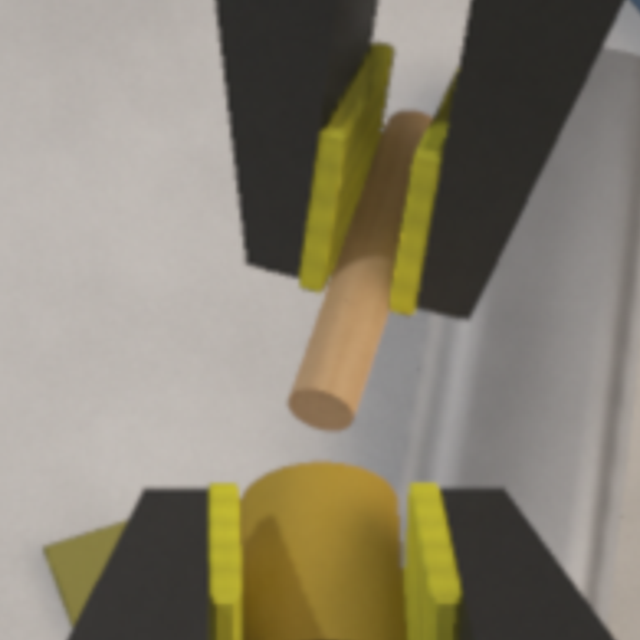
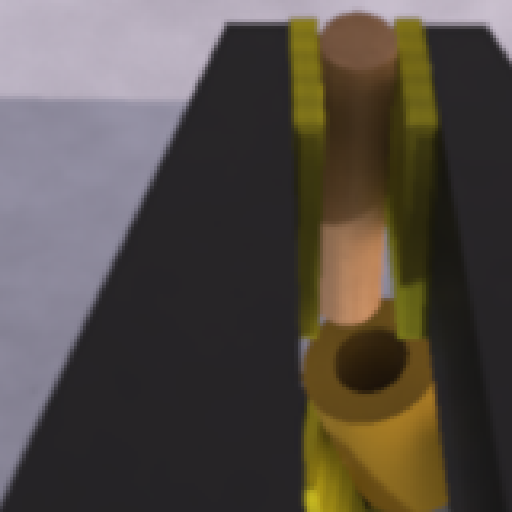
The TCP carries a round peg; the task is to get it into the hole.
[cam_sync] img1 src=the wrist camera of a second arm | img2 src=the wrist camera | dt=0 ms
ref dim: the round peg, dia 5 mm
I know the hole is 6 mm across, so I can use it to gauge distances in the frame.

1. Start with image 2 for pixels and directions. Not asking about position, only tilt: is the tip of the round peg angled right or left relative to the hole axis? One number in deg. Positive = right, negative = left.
-15
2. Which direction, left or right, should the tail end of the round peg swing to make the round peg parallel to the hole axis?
Left
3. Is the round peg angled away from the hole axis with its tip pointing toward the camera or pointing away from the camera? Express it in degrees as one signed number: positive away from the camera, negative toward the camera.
7
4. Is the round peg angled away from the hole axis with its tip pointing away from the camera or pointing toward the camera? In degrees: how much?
Away, 7°
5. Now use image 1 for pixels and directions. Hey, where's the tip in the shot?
(320, 410)
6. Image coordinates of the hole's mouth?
(318, 507)
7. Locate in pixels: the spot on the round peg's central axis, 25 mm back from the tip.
(403, 165)
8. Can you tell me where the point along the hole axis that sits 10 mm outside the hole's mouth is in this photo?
(315, 393)
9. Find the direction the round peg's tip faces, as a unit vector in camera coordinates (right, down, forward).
[-0.30, 0.75, -0.59]
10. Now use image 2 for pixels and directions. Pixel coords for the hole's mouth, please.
(371, 359)
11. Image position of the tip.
(346, 296)
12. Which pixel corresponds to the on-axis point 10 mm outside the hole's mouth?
(336, 285)
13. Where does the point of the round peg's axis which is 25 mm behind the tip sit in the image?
(356, 79)
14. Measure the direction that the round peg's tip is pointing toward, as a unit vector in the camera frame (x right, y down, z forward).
[-0.01, 0.74, 0.68]
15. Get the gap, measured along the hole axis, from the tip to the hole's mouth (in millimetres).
8.4 mm
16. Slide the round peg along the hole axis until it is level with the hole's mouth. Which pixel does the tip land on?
(375, 358)
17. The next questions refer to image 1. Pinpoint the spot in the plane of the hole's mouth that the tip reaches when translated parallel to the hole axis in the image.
(323, 507)
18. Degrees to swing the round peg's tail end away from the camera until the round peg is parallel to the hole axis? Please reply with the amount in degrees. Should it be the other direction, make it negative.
1
